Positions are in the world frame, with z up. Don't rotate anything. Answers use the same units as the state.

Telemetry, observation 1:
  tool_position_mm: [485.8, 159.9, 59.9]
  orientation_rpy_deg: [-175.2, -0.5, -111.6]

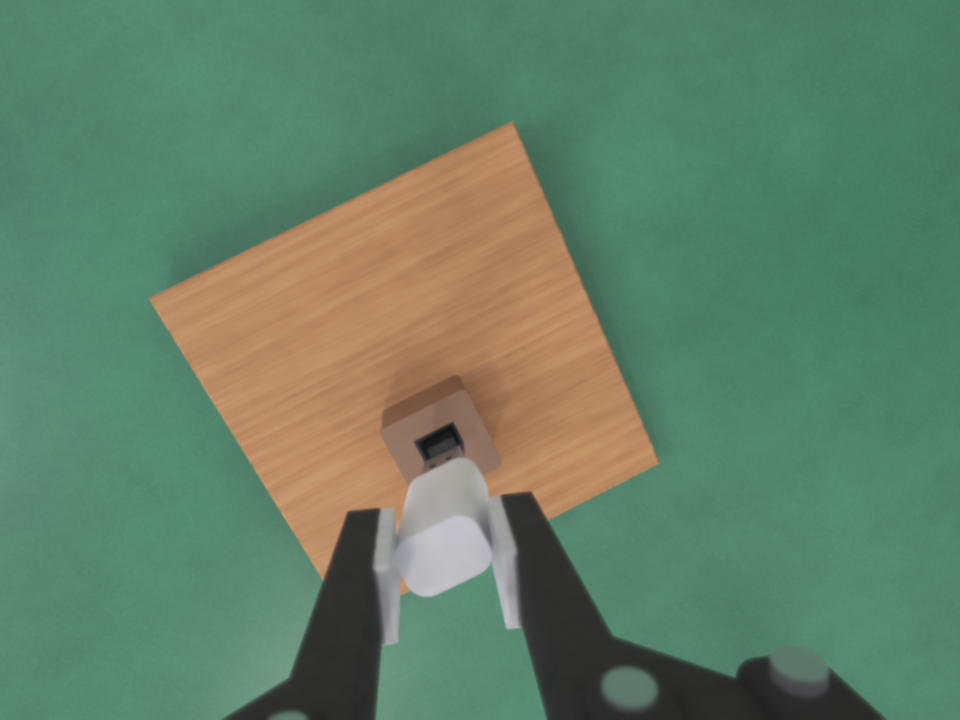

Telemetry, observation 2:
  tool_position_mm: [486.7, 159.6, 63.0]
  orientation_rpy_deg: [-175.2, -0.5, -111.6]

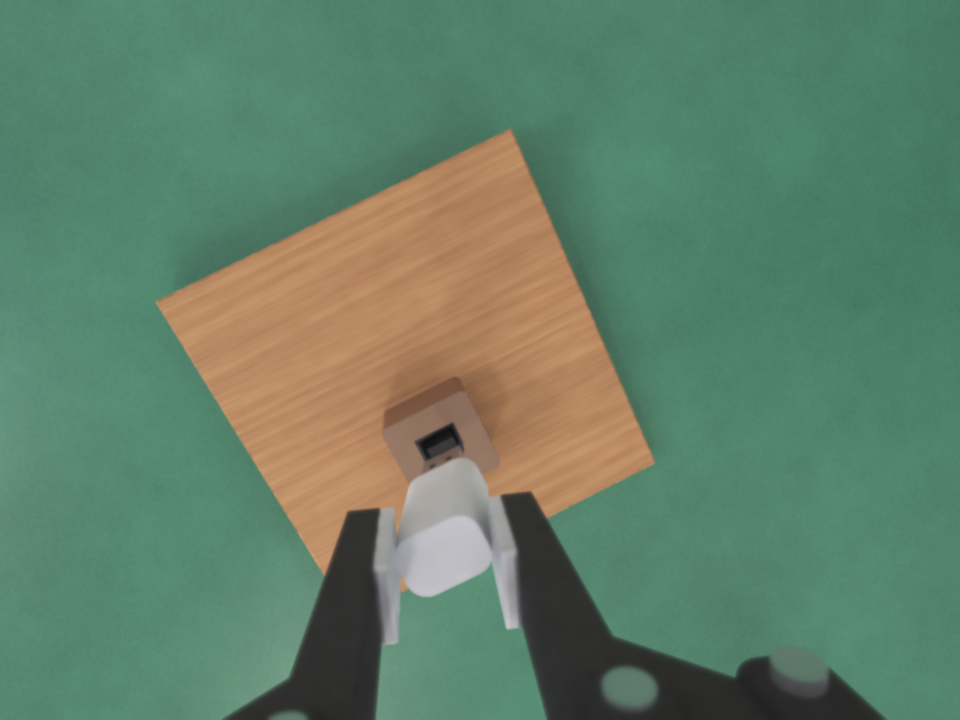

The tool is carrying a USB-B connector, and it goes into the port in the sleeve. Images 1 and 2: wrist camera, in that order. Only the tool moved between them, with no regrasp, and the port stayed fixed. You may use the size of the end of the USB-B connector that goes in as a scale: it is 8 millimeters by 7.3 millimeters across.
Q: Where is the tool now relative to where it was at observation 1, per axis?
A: [0.9, -0.3, 3.1]
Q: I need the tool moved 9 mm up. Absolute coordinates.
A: [486.7, 159.6, 72.0]
